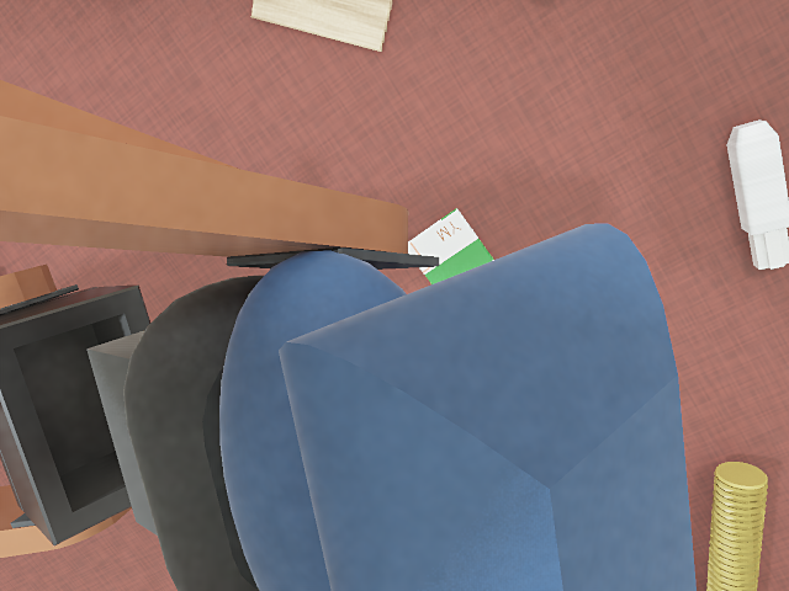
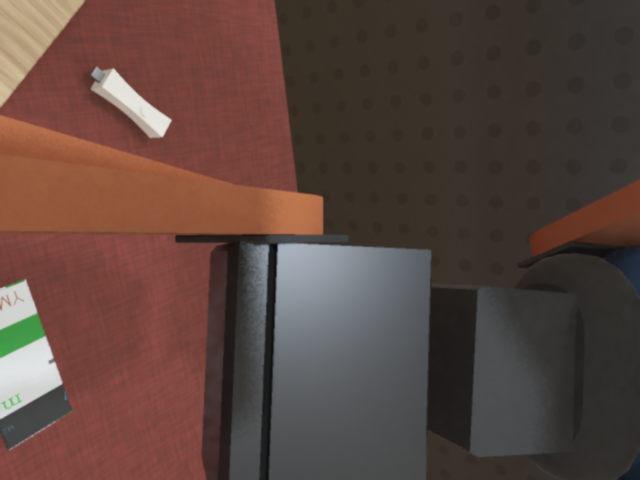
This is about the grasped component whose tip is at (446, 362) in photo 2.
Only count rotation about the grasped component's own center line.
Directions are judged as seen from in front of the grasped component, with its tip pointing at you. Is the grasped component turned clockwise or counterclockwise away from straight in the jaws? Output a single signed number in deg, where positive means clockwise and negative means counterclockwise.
+16.5
